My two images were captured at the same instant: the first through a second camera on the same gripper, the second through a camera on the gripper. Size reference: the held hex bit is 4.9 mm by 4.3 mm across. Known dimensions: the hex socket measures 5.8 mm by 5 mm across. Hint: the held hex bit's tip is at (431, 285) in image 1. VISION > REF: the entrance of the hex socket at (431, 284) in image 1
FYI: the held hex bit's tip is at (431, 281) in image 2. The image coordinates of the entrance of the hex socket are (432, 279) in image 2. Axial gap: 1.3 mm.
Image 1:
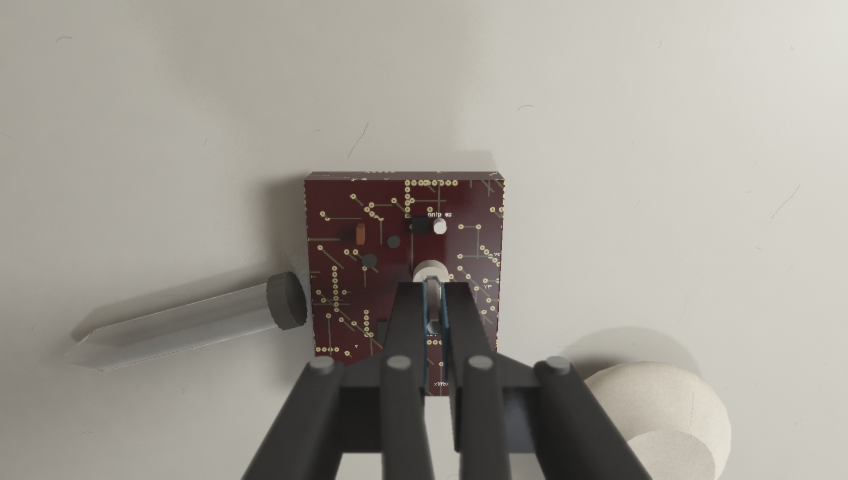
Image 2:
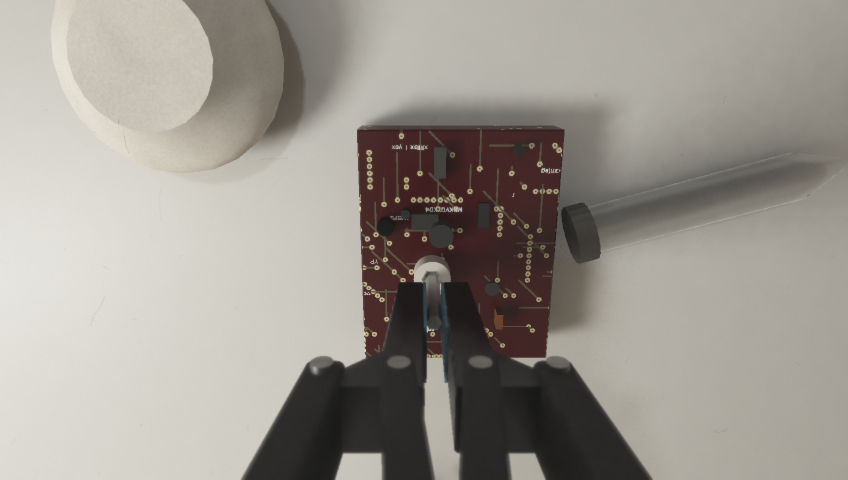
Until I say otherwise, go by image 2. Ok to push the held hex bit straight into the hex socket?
Yes. It's lined up and straight, so push it straight in.
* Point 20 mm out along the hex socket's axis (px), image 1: (432, 309)
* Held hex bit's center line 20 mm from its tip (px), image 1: (433, 311)
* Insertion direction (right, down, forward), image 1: [0.00, -0.30, 0.95]
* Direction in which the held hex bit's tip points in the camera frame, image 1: [0.00, -0.30, 0.96]
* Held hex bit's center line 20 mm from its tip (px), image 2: (433, 307)
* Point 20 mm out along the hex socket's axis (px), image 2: (433, 304)
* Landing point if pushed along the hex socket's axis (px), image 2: (431, 279)
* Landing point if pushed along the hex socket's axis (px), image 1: (431, 283)
